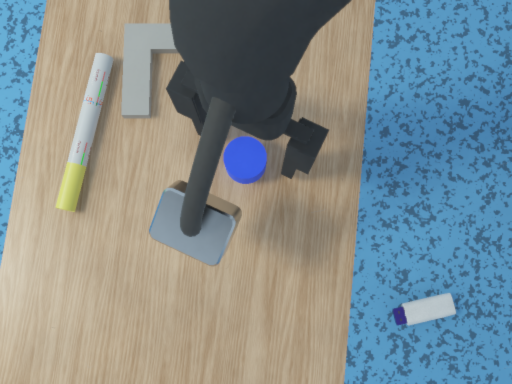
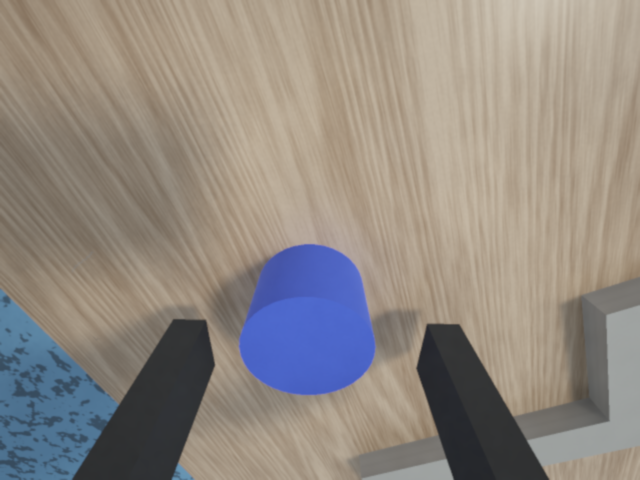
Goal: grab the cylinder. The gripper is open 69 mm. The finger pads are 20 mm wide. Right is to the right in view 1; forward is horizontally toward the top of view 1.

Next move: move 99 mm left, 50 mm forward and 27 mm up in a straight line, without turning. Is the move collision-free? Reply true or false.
false
